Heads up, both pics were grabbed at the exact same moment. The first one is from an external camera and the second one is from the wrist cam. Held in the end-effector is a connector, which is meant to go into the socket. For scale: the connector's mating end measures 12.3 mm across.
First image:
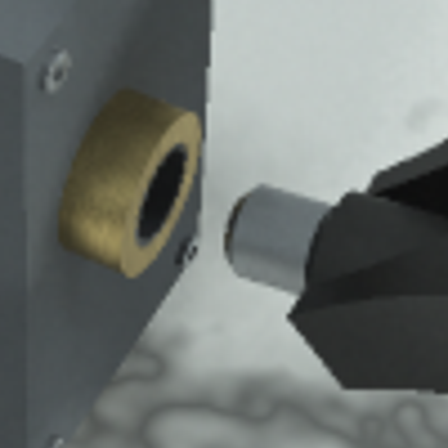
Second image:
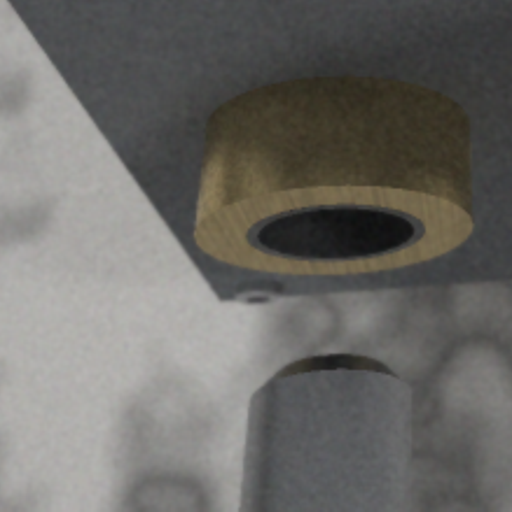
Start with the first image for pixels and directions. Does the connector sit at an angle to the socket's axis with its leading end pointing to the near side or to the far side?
far side
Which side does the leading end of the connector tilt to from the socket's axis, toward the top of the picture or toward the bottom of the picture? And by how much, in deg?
down, 5 degrees
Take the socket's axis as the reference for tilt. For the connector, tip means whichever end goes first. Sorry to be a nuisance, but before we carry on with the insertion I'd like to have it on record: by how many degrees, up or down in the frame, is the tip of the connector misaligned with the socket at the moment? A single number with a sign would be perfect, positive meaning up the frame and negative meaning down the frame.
-5°
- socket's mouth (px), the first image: (161, 194)
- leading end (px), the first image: (238, 226)
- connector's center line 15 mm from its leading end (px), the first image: (344, 258)
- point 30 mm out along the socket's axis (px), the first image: (371, 281)
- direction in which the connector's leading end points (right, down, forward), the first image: [-0.88, -0.21, 0.42]
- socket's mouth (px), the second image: (337, 234)
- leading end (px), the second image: (332, 374)
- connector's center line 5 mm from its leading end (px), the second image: (329, 441)
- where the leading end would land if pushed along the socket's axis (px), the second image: (337, 234)
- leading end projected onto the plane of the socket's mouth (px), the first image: (161, 194)
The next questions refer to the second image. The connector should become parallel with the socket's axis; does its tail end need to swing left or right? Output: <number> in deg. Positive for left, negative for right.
-1
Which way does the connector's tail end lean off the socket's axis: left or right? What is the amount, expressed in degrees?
left, 1 degree
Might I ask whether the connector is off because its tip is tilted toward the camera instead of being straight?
No
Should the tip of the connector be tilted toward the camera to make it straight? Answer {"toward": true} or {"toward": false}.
{"toward": true}
